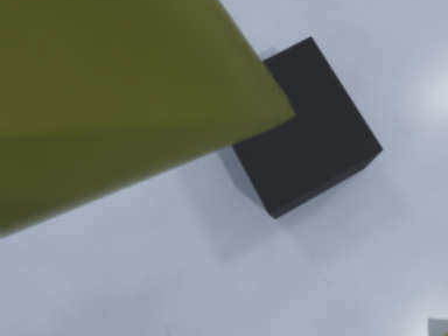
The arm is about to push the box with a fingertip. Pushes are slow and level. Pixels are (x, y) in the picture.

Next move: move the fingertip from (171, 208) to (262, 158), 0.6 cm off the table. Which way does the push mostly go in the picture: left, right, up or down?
right

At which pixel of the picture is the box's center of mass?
(292, 134)

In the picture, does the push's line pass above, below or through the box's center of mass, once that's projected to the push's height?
Through it

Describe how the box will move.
It slides along with almost no turn.
